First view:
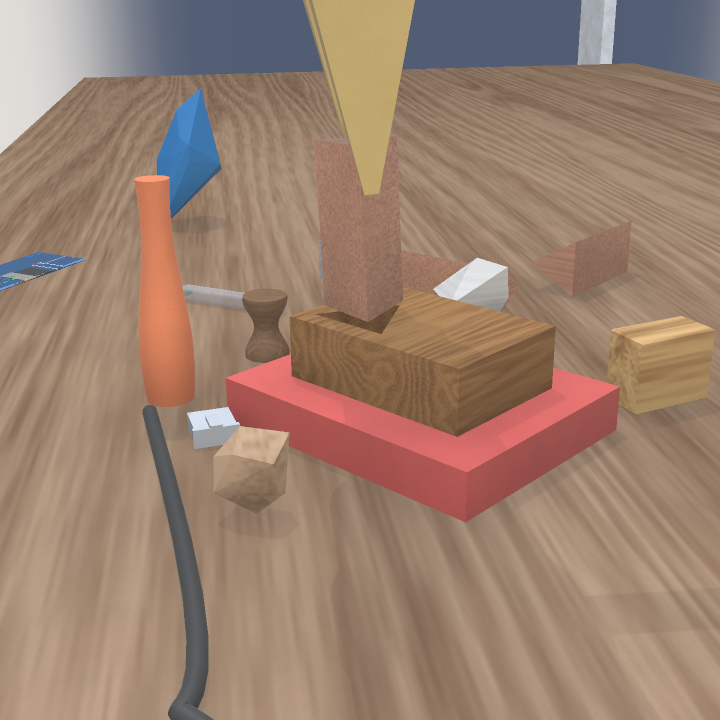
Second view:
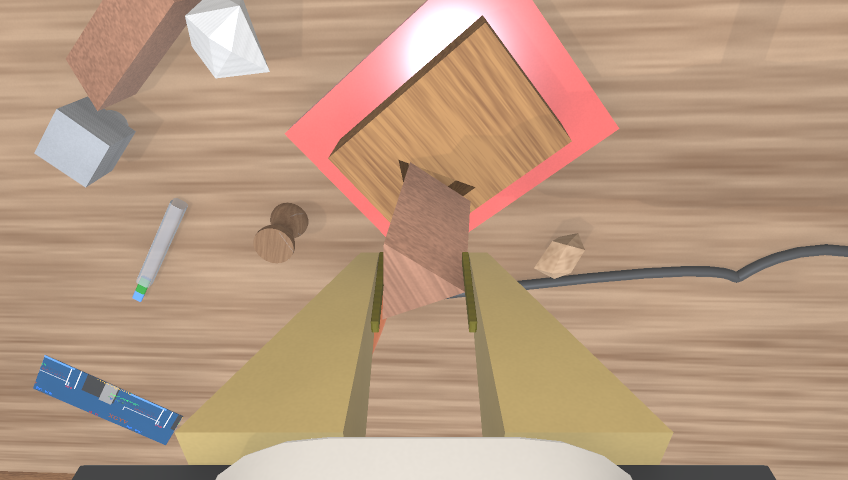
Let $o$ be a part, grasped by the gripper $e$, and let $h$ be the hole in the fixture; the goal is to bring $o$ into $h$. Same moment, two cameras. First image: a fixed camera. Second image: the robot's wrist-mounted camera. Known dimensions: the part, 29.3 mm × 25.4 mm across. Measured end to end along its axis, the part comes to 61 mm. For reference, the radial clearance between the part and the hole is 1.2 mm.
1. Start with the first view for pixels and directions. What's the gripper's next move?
Swing the part's rear end 2° right and 2° toward the camera, pivoting on its tip. Turn it 14° counterclockwise, as seen from its rear end. Then guide it straight in.
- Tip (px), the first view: [365, 308]
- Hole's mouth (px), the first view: [365, 317]
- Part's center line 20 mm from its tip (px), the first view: [362, 255]
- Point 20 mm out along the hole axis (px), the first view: [364, 264]
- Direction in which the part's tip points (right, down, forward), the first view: [0.05, 0.95, 0.32]
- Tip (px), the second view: [429, 197]
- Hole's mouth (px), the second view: [429, 193]
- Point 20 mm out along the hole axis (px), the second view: [426, 215]
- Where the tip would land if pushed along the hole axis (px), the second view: [429, 193]
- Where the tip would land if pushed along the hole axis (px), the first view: [365, 317]

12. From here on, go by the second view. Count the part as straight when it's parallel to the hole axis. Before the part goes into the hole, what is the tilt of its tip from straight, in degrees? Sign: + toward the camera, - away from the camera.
+2°

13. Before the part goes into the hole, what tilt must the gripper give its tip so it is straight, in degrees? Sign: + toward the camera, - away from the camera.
-2°
